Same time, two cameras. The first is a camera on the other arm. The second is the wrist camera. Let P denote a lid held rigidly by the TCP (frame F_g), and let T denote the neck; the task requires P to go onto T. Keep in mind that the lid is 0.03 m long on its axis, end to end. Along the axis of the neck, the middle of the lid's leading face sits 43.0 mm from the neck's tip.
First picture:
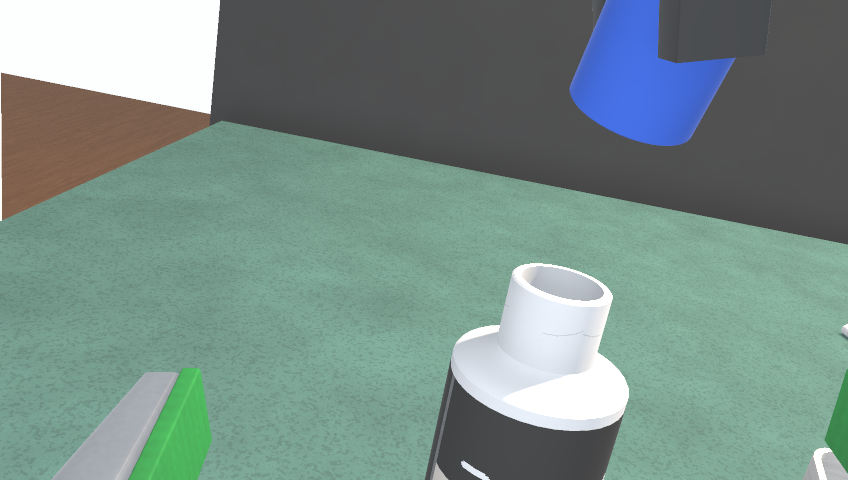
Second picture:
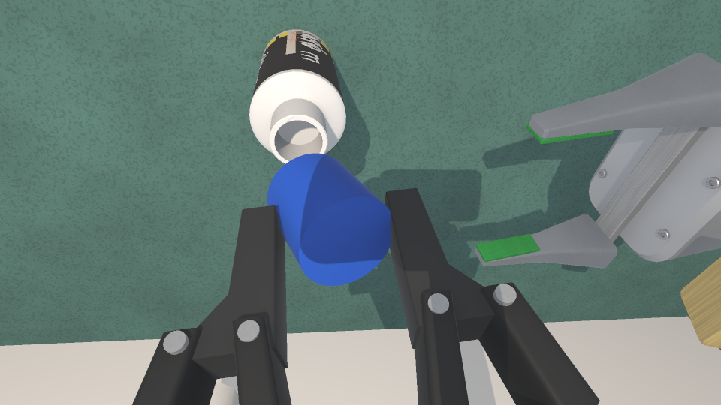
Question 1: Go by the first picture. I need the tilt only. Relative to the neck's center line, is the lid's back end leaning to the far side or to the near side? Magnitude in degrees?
17° to the near side
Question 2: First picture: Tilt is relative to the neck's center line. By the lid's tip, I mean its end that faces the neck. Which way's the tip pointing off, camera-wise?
Away from the camera.
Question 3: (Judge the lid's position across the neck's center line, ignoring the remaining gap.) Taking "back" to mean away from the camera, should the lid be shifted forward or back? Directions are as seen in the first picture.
back
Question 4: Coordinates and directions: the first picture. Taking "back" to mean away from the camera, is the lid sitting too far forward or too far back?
too far forward
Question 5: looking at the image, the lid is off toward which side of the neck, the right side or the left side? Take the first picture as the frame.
the right side
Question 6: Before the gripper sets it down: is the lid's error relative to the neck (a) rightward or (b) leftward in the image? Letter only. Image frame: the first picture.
a
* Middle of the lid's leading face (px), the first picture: (630,109)
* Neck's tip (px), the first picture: (562,282)
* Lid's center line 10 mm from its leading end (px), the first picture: (650,68)
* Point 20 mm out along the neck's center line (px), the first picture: (583,203)
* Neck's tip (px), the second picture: (298,142)
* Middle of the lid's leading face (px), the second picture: (309,193)
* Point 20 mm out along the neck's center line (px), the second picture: (298,167)
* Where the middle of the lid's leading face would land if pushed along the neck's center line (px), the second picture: (307,133)
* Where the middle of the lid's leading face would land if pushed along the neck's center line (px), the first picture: (580,291)
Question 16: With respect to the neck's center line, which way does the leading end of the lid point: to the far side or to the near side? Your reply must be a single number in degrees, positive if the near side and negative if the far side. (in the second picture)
-6
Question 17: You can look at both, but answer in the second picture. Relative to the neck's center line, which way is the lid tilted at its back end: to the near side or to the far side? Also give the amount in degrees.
6° to the near side
